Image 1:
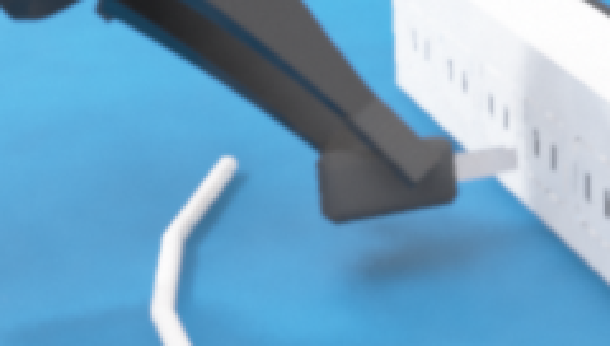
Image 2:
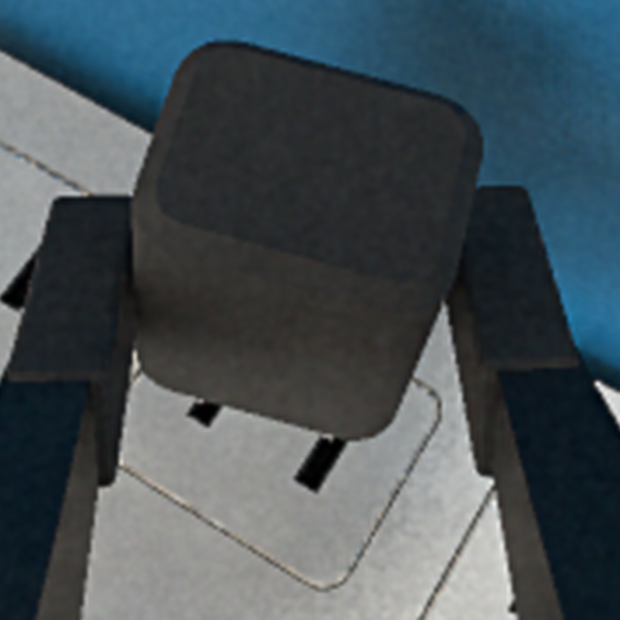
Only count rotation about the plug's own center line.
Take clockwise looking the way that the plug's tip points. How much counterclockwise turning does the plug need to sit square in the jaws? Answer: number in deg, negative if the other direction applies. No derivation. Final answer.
16.0

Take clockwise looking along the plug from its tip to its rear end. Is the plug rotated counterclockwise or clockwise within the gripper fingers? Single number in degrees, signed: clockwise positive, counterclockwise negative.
-16.0

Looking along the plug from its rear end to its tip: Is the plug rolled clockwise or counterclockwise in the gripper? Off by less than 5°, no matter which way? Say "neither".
clockwise

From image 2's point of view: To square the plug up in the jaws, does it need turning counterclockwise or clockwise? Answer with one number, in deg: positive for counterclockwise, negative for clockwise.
16.0
